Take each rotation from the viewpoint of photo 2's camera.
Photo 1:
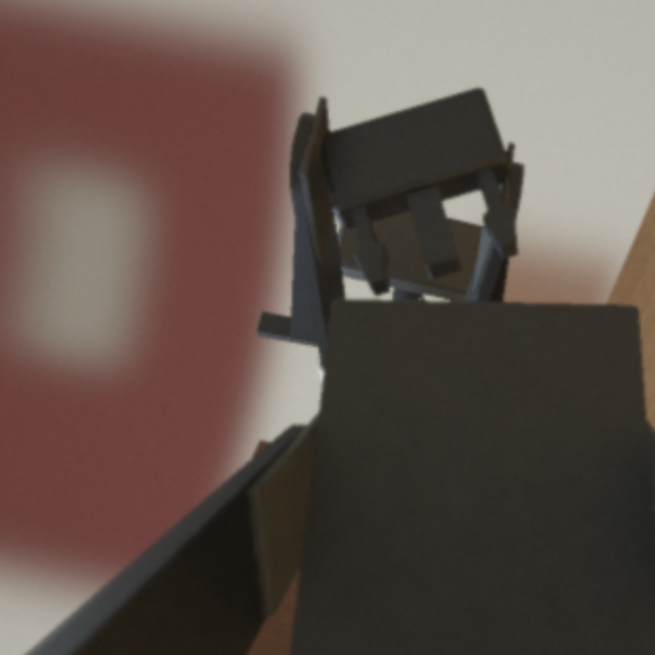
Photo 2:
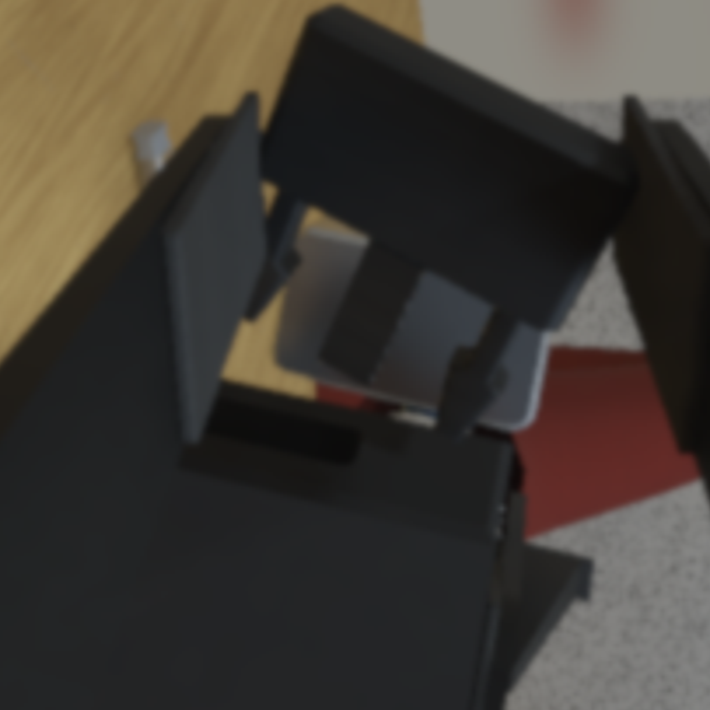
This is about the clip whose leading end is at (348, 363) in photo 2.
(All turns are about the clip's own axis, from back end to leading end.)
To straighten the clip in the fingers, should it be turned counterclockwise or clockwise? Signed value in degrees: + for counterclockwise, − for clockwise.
17
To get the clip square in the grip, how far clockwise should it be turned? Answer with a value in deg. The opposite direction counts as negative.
-17
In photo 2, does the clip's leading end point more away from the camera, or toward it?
away
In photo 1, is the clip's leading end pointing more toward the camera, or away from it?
toward
